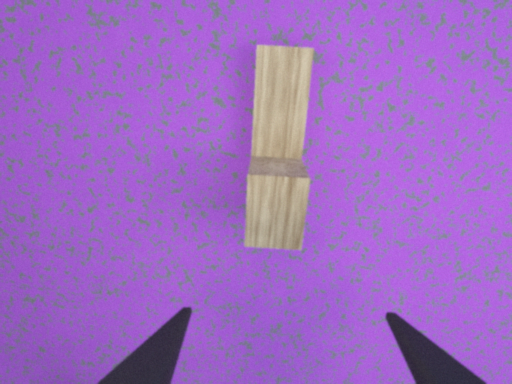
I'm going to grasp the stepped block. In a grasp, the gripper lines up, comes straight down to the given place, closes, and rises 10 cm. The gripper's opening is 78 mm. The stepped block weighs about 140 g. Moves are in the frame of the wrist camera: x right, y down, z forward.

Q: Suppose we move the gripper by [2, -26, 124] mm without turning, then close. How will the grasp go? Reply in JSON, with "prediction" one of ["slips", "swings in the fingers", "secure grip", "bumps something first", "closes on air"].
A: {"prediction": "secure grip"}

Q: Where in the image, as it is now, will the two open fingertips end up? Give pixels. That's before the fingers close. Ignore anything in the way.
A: [226, 219] and [321, 220]

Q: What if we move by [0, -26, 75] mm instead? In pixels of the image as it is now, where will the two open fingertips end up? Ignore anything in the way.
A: [216, 225] and [335, 227]
